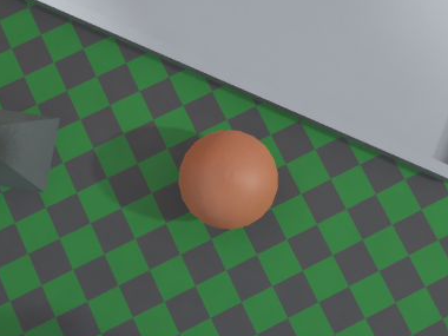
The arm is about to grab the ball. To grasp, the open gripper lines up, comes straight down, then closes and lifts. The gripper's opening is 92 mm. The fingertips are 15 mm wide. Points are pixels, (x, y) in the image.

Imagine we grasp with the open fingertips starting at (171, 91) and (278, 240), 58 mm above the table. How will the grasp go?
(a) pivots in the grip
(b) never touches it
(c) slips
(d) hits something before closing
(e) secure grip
b
